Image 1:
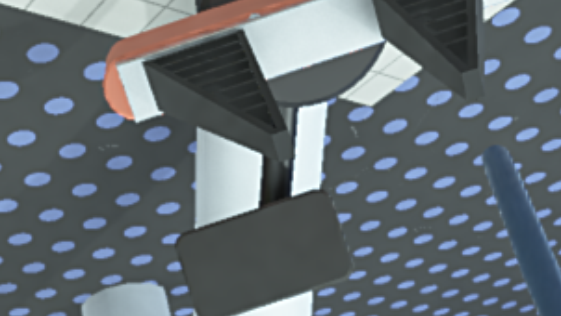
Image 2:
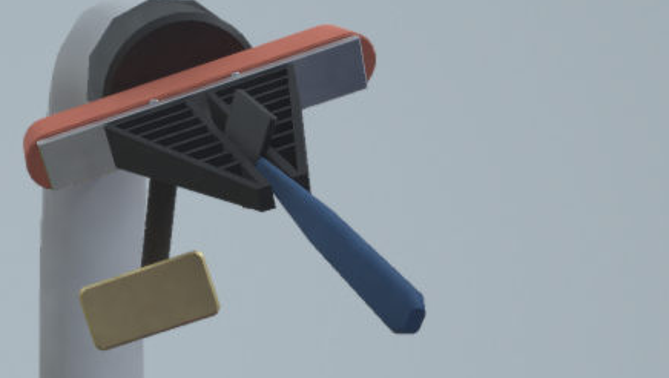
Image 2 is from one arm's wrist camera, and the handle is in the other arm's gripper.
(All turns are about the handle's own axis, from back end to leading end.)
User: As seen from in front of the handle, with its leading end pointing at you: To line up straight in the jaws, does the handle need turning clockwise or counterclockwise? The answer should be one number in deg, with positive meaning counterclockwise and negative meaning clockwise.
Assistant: 28.6
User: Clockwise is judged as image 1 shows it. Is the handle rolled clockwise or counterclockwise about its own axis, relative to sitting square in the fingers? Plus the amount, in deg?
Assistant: 28.6° counterclockwise
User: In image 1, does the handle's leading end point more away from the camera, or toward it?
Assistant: Away
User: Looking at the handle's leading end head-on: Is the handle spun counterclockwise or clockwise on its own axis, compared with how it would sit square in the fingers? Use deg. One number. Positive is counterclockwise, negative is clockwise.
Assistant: -28.6
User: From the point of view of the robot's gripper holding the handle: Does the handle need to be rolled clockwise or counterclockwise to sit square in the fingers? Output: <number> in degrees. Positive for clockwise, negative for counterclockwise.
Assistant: 28.6
